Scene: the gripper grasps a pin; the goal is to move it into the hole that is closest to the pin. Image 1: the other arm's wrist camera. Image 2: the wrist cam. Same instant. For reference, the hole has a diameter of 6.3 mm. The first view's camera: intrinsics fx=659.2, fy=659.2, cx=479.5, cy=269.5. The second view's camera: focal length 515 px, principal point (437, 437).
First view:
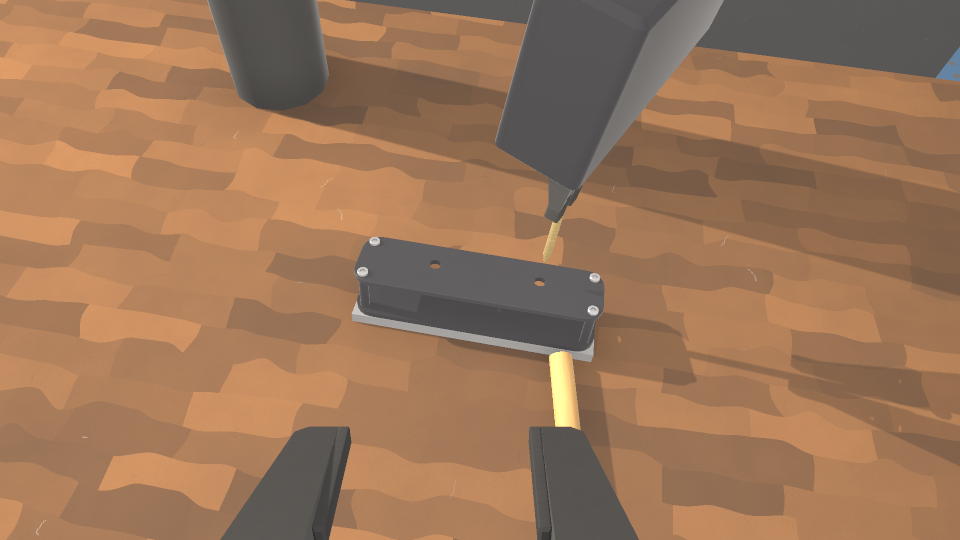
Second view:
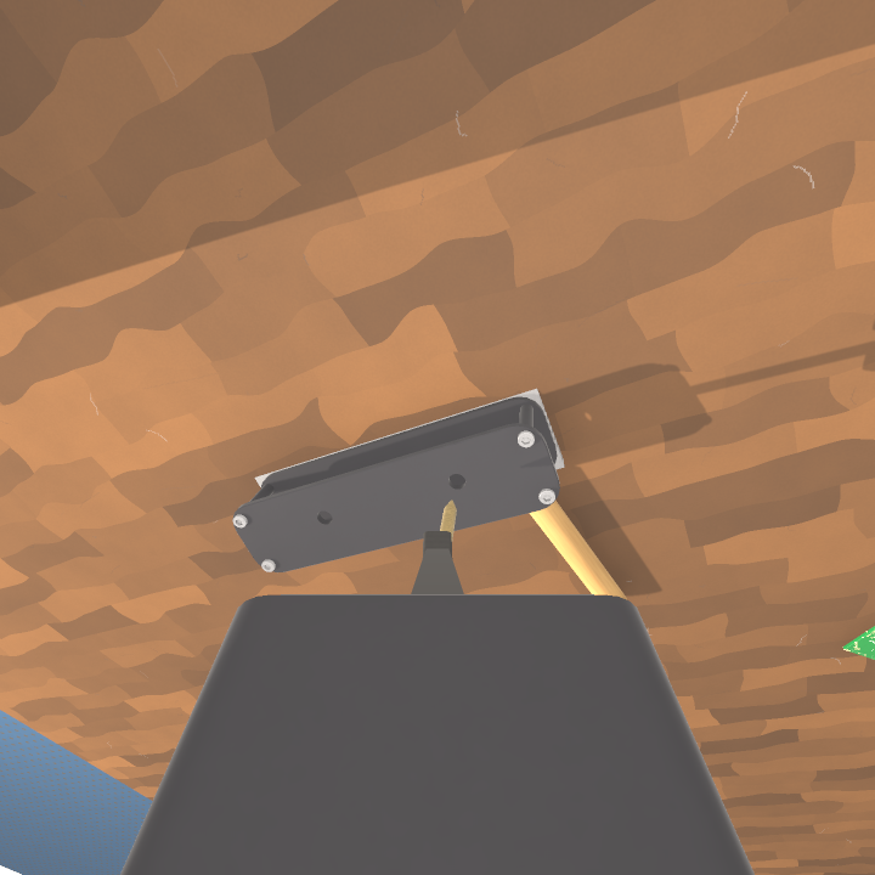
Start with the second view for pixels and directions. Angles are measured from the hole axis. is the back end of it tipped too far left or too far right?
right
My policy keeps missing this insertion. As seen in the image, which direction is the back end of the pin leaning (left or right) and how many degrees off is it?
Right, 3 degrees
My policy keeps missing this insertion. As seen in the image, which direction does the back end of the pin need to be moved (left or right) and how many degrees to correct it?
Left, 3 degrees
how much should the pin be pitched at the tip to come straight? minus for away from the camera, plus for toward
+3°
